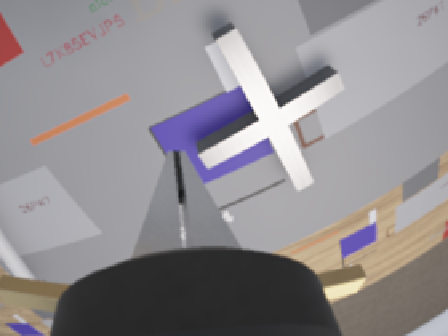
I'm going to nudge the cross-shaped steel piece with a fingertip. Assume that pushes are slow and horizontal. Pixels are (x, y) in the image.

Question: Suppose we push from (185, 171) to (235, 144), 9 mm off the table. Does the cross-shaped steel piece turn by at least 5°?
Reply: No.
